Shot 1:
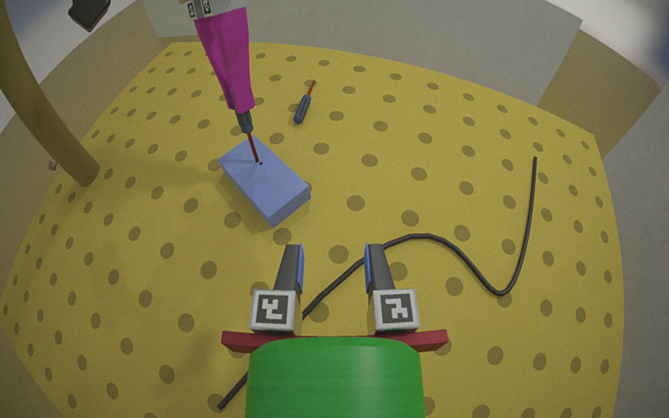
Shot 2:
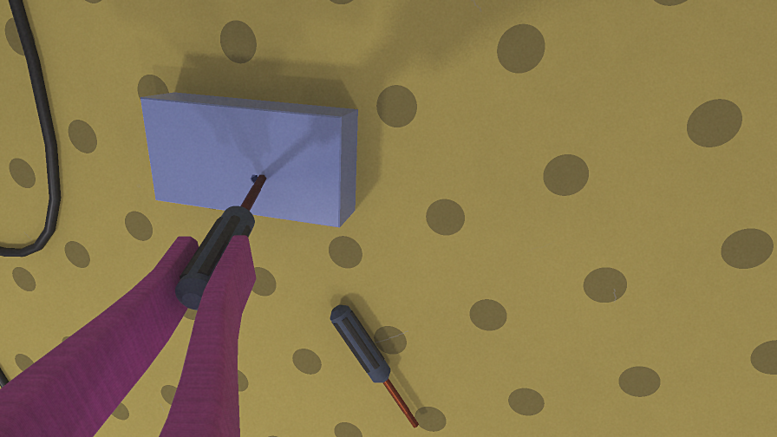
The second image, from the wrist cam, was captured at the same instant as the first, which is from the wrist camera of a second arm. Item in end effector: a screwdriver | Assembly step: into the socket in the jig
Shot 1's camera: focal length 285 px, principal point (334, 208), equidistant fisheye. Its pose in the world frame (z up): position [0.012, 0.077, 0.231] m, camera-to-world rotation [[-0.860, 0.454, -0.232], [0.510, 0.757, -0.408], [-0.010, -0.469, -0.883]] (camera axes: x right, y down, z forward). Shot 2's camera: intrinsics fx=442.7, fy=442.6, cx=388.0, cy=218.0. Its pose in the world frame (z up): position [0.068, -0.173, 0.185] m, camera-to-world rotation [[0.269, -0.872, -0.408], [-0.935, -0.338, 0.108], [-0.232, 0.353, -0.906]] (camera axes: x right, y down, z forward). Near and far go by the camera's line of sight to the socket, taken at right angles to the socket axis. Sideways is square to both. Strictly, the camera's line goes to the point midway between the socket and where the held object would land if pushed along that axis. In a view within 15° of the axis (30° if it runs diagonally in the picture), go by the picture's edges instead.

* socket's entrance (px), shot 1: (260, 163)
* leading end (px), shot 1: (257, 161)
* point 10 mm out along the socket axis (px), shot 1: (258, 156)
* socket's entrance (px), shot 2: (254, 179)
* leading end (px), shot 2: (262, 178)
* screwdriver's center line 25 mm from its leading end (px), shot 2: (246, 206)
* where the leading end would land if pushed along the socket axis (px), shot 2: (262, 177)
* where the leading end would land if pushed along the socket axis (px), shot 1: (257, 161)
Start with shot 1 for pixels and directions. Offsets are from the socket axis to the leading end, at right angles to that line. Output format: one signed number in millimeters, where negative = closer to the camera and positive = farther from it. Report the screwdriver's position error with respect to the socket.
3.2
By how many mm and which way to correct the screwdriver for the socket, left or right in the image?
2.2 mm right
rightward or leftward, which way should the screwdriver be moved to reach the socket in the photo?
rightward
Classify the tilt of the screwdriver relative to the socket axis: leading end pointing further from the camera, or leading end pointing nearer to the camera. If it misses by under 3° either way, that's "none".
nearer
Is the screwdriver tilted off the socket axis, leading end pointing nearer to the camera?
yes
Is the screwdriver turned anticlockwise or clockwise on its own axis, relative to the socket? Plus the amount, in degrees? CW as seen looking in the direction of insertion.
Hard to tell from this view: somewhere between 6° clockwise and 24° anticlockwise. I'd look again from closer, or from another side.
